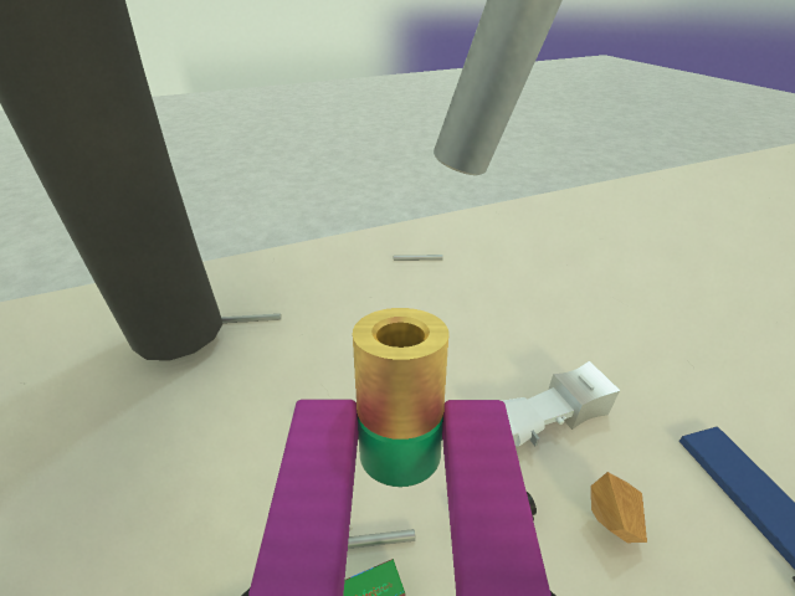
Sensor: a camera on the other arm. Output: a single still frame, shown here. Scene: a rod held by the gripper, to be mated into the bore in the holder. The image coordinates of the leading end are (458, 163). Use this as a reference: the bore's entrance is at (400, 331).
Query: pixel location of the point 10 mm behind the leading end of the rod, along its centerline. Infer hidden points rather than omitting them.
(500, 58)

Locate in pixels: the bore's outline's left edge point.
(376, 330)

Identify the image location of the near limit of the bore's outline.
(398, 344)

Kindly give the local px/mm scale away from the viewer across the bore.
3.9

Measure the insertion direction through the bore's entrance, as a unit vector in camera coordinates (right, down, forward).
[0.00, 0.89, 0.46]

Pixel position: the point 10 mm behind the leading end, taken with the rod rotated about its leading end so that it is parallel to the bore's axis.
(466, 51)

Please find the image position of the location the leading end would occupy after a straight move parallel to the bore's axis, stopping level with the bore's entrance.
(447, 345)

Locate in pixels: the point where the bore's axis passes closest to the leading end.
(401, 157)

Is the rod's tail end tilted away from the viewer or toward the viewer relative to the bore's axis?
toward

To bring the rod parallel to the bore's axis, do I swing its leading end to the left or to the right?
right

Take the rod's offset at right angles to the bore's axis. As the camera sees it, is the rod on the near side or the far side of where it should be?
the near side

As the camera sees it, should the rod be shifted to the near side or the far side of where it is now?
the far side

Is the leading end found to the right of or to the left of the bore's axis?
right

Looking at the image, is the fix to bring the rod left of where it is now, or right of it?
The fix is to bring it left.

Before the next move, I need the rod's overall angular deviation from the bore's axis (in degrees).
20°
